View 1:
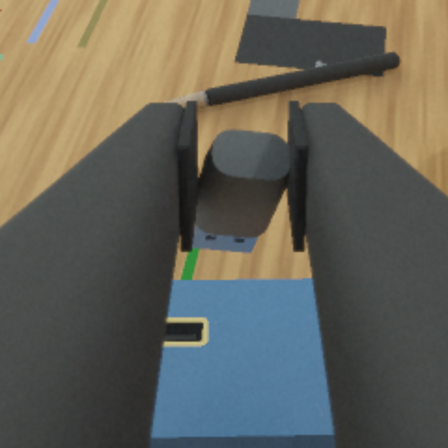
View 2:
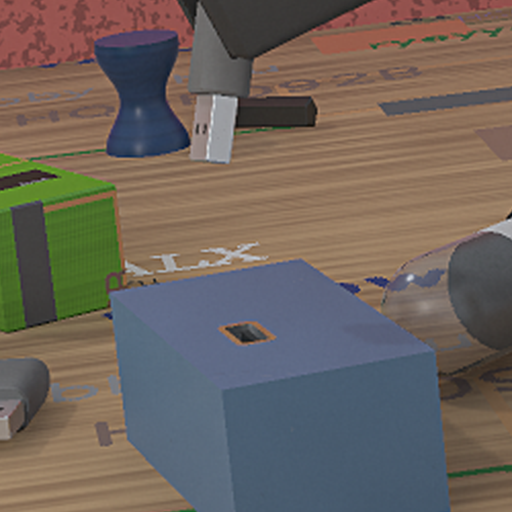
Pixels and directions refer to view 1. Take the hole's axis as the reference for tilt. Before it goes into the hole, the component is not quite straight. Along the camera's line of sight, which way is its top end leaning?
Toward the camera
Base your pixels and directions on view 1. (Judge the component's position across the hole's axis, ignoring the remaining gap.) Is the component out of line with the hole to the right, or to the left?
right
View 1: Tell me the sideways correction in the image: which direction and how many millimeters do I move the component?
Left, 11 mm
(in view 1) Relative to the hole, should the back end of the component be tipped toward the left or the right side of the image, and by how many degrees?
Toward the left side, 8 degrees
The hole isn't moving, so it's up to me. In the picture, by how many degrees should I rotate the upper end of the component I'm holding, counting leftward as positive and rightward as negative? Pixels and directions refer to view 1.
8°
